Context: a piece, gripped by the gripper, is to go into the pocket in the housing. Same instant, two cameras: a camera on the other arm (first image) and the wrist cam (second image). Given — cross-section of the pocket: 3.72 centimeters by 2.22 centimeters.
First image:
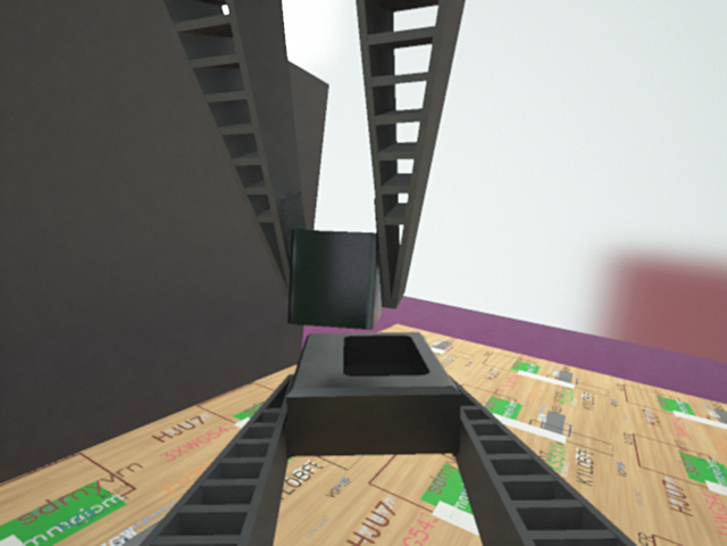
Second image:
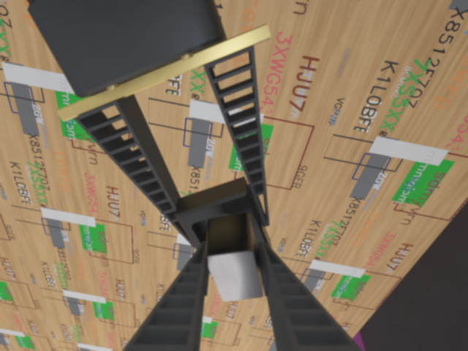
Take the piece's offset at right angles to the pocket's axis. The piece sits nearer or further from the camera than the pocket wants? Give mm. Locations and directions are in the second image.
Nearer, 14.7 mm.
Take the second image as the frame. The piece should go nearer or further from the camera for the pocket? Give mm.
Further, 14.7 mm.
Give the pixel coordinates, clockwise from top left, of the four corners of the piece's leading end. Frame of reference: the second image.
[207, 218], [249, 212], [259, 258], [223, 263]
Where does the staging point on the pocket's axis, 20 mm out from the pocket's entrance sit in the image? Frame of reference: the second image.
[222, 271]
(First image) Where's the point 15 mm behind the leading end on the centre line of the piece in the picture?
[343, 258]
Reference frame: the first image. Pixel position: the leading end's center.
[341, 317]
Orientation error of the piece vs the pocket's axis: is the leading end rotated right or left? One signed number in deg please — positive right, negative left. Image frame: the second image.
2
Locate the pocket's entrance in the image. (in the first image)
[381, 352]
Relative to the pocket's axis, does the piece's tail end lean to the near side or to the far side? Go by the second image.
far side
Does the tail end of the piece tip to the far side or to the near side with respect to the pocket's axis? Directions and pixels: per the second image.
far side
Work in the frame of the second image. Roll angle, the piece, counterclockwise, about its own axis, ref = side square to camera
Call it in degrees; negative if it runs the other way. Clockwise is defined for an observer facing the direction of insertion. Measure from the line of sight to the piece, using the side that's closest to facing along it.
10
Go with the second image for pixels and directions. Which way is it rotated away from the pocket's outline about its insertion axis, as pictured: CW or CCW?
CW
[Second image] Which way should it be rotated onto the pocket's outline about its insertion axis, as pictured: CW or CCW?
CCW
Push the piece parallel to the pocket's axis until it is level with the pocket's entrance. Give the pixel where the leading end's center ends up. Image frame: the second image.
[233, 221]
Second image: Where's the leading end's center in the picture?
[235, 239]
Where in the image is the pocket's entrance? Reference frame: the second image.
[221, 242]
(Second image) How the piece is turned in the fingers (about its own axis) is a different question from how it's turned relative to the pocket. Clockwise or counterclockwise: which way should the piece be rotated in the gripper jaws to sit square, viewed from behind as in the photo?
Clockwise
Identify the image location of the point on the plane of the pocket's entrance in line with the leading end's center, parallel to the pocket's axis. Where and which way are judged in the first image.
[341, 367]
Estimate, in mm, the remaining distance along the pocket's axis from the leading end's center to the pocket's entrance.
13.4 mm
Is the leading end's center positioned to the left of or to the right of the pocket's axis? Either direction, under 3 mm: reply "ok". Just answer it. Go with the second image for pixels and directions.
right
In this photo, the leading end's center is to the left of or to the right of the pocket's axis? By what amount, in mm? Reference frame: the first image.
left, 10.9 mm
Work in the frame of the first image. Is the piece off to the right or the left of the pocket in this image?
The left
